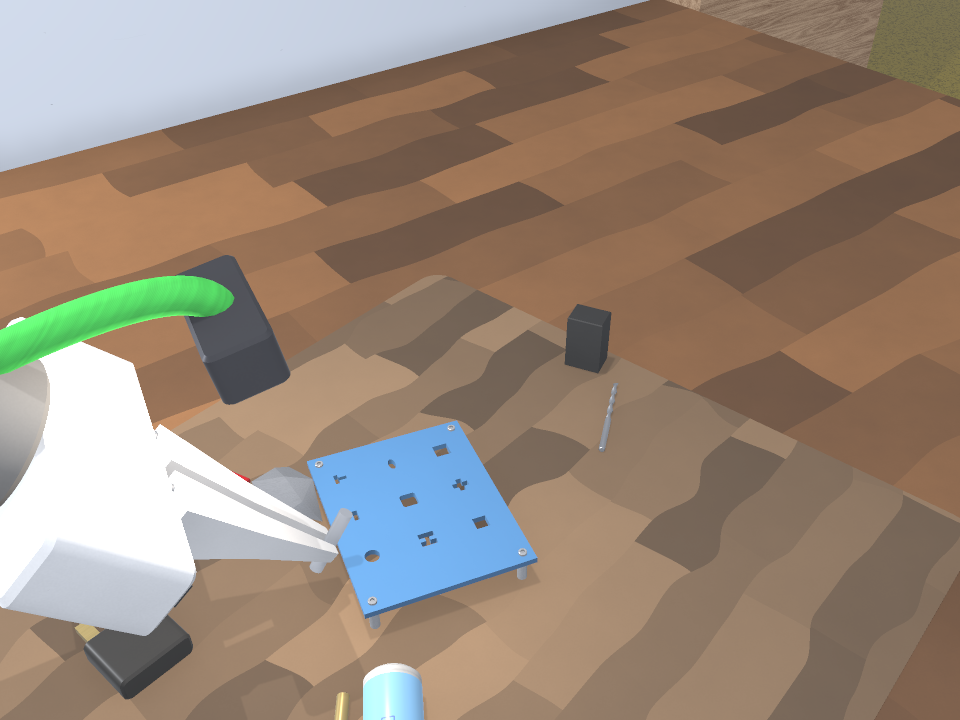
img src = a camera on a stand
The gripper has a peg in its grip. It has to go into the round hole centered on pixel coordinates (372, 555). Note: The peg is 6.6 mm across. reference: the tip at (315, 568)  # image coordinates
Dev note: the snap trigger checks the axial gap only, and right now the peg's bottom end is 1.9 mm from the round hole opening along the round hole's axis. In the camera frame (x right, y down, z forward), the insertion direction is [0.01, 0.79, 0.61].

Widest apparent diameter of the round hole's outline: 16 px
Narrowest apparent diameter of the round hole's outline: 12 px
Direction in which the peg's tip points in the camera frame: [-0.46, 0.82, 0.33]
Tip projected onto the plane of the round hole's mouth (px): (316, 571)
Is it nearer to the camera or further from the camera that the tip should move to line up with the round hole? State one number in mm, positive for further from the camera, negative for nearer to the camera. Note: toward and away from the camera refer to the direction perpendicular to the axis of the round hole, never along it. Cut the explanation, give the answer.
+3.3
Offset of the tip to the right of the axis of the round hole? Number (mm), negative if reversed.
-27.6
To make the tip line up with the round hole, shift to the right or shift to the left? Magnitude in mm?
Right, 27.6 mm
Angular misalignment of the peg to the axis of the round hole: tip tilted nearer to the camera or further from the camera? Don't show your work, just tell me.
Nearer
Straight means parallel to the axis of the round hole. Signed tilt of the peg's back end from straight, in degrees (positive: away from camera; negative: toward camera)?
+9°
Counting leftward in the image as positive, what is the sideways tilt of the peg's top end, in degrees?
-31°
